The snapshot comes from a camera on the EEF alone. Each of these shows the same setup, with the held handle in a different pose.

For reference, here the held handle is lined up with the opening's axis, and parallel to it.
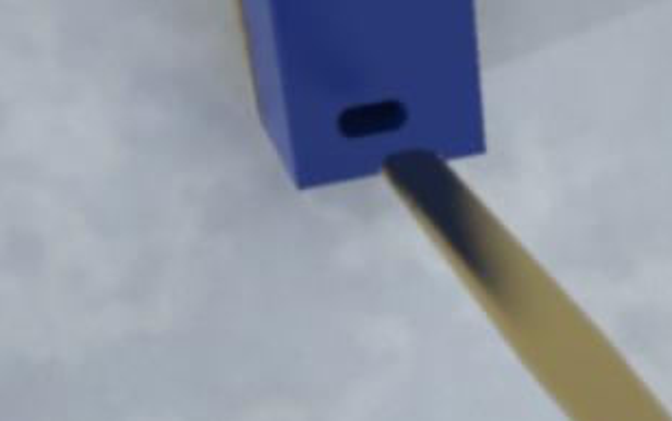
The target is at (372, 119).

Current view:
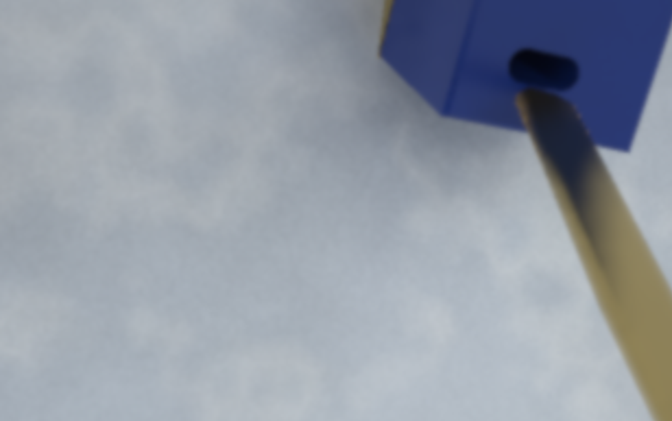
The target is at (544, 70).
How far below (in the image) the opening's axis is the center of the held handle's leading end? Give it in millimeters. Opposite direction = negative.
3.3

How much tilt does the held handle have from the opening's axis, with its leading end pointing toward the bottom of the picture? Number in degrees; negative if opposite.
-4

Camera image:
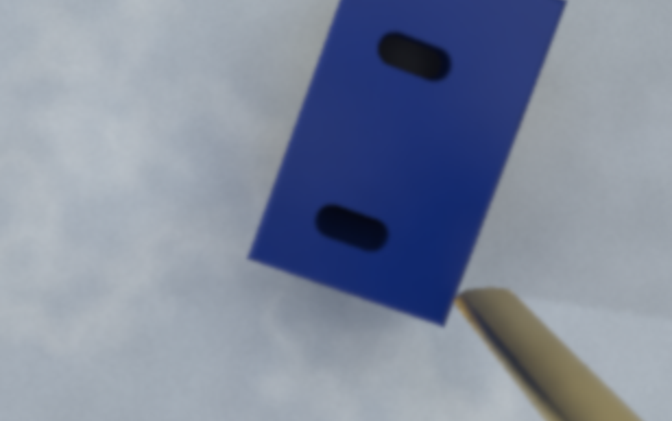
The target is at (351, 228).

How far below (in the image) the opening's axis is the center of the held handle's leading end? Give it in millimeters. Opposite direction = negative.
10.5

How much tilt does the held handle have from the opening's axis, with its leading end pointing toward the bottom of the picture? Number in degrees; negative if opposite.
-3

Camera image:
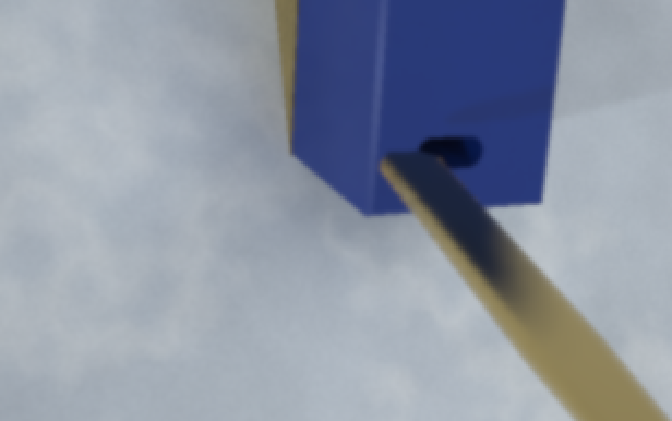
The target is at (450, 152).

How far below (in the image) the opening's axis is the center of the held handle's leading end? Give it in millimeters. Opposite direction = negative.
-4.1

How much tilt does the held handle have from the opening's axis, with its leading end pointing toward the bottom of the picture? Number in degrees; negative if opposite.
-2

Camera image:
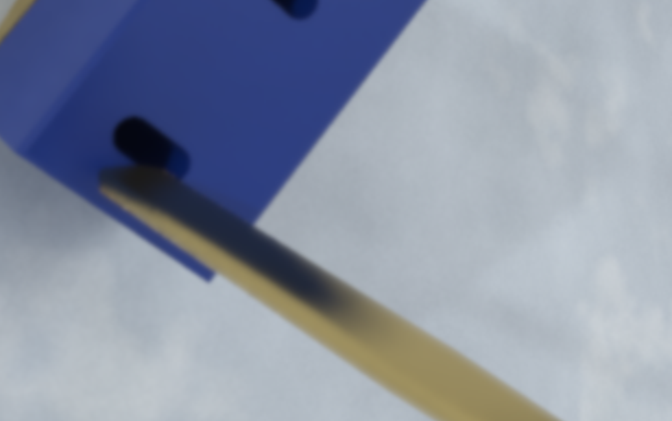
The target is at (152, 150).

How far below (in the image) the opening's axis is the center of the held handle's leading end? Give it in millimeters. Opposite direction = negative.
1.9

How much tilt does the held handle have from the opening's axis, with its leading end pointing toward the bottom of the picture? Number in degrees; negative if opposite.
-5

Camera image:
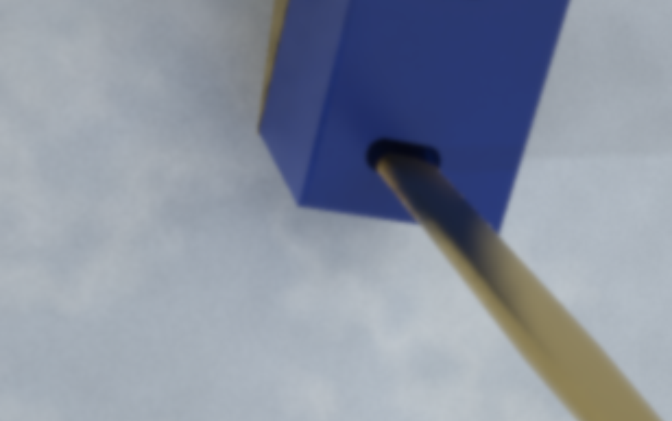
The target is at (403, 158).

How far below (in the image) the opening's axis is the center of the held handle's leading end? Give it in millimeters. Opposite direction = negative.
0.3

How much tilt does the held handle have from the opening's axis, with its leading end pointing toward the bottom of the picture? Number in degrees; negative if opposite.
0

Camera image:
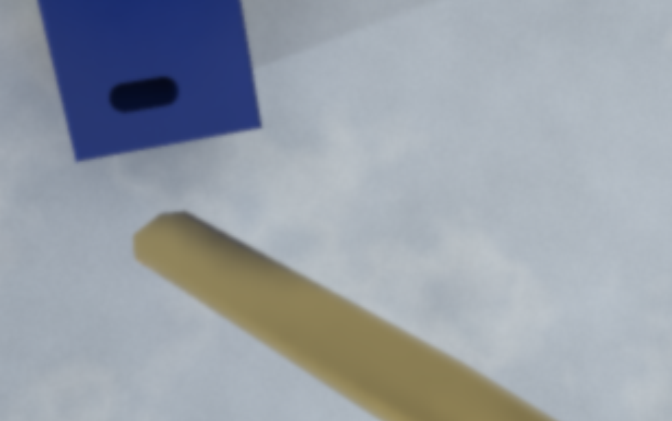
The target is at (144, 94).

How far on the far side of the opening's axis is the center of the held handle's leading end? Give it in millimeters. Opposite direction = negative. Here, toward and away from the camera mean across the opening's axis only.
2.9

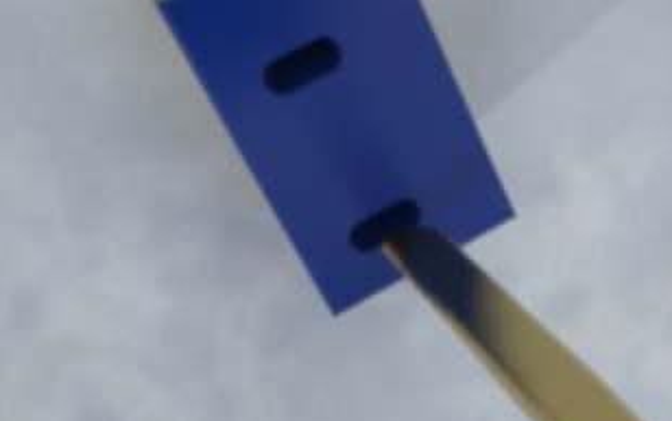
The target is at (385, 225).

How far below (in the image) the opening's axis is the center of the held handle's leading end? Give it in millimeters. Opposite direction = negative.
1.1

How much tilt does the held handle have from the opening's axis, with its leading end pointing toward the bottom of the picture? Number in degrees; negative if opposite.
6
